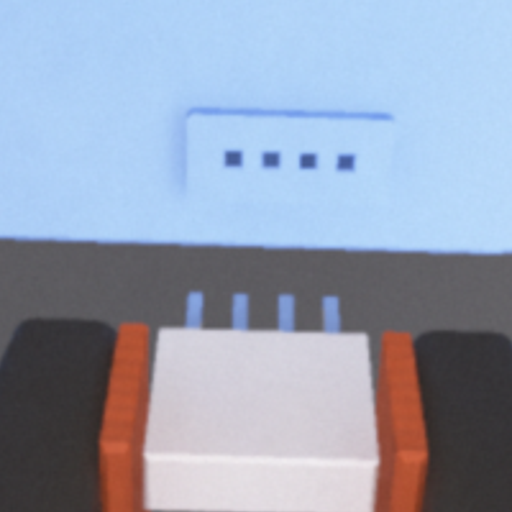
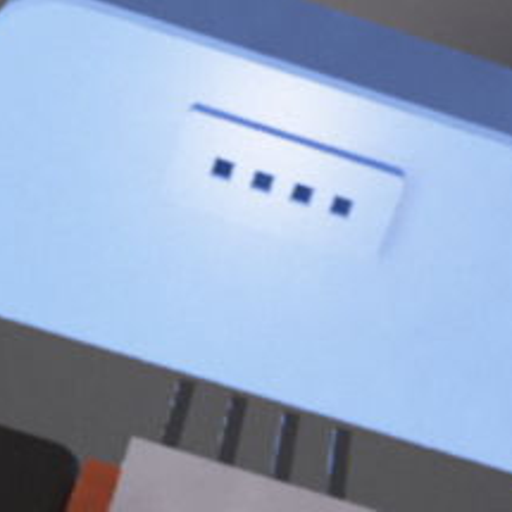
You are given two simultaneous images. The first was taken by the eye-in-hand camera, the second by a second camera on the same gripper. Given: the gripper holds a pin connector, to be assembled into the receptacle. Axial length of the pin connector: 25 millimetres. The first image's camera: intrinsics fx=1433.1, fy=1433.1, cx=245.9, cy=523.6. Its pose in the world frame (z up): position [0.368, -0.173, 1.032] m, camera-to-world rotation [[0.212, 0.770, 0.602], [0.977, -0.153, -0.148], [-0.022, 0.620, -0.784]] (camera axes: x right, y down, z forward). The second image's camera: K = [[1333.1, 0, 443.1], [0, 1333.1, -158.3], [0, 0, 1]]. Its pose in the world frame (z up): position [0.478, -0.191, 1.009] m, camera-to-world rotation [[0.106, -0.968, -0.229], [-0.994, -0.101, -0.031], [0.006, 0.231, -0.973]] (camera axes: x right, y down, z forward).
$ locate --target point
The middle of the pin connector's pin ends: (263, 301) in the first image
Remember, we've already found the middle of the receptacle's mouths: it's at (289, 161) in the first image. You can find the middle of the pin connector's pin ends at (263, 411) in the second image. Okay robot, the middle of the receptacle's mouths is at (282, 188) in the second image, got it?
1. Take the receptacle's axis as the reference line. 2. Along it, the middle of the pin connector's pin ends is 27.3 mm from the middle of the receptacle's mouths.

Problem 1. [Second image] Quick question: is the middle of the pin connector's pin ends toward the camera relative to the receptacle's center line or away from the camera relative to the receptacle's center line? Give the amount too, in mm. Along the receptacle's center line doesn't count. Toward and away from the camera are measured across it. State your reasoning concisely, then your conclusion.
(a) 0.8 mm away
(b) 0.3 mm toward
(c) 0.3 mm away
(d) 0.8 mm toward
The second image: tip at (263, 411), receptacle at (282, 188)
The first image: tip at (263, 301), receptacle at (289, 161)
Let g be the gap along the axis, d the offset away from the second image's camera, and s the offset to the right in the second image
s ≈ 2.0 mm
In the second image it looks 13.8 mm out along the axis: 0.48 g + 0.88 d - 0.02 s = 13.8
In the first image it looks 10.6 mm out along the axis: 0.41 g - 0.91 d + 0.07 s = 10.6
Solving: g = 27.3 mm, d = 0.8 mm
Answer: a
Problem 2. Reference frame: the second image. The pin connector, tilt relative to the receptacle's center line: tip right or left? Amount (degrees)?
0 deg
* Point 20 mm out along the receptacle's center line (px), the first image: (289, 263)
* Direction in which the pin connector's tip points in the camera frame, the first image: [0.02, -0.62, 0.79]
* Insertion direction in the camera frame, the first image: [0.02, -0.62, 0.78]
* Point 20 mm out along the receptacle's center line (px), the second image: (250, 327)
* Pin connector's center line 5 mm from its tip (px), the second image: (253, 464)
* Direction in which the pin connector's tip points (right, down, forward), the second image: [0.00, -0.23, 0.97]
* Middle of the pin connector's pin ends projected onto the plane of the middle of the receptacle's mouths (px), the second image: (304, 201)
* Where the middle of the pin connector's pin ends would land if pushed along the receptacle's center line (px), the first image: (266, 155)
